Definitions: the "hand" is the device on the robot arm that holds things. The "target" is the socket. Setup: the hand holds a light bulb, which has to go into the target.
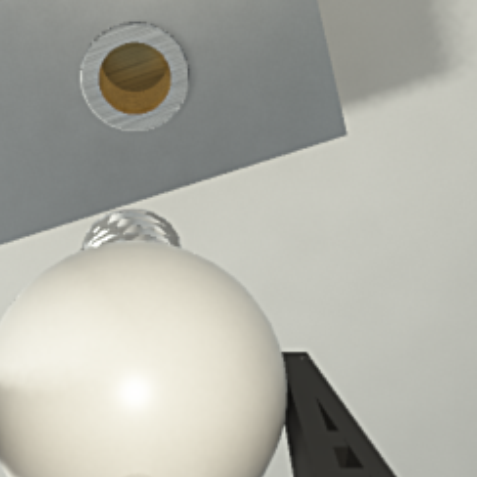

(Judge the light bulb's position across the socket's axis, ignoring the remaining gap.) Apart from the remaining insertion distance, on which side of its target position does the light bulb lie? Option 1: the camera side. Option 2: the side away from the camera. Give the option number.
1
